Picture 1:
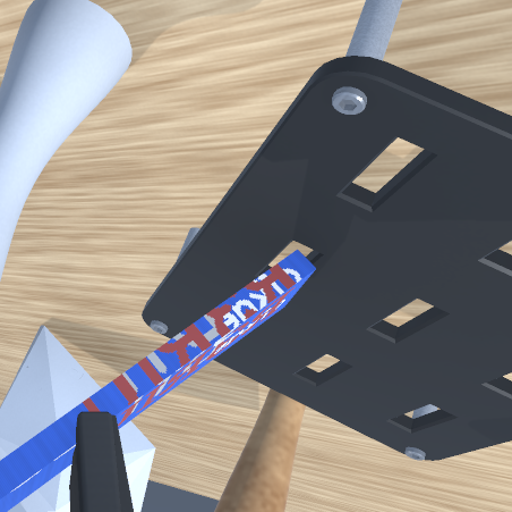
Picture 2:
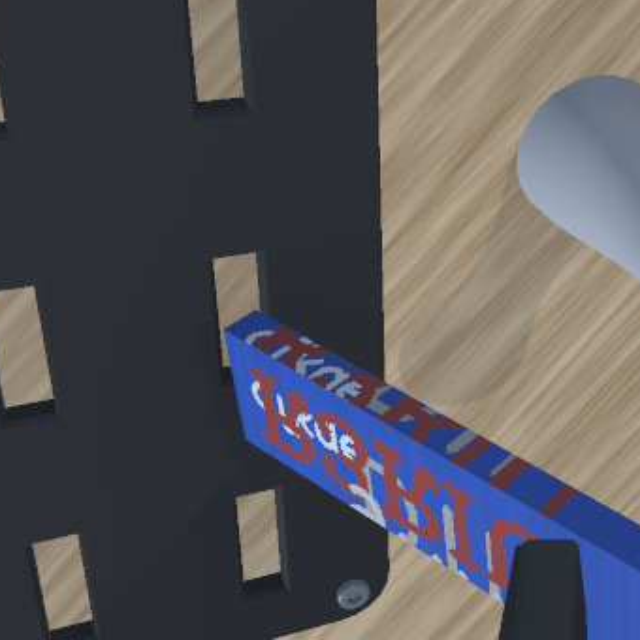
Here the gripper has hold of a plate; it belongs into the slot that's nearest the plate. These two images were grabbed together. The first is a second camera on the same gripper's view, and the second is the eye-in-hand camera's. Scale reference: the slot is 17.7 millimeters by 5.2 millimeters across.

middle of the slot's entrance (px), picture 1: (287, 266)
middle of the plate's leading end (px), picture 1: (291, 278)
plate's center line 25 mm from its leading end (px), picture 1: (191, 351)
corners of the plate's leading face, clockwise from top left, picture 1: (298, 248), (317, 268), (285, 306), (268, 288)
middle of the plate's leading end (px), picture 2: (249, 375)
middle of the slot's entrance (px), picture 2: (242, 320)
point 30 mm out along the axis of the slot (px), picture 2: (294, 476)
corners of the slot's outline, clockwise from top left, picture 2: (213, 261), (260, 254), (269, 374), (225, 383)
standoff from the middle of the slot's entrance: 4.9 mm
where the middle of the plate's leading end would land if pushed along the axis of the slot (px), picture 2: (242, 352)
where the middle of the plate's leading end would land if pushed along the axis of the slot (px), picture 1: (298, 257)
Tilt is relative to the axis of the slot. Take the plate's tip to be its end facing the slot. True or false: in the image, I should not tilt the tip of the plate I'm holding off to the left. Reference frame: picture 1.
False
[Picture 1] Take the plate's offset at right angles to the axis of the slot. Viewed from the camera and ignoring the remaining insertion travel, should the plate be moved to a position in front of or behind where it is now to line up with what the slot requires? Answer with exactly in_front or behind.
behind
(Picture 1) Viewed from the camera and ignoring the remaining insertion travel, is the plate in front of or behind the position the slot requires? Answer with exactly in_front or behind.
in_front
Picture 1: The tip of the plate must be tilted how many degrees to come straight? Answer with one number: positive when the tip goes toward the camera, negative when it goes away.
+7°
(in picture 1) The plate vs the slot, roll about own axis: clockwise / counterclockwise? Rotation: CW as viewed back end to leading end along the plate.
counterclockwise
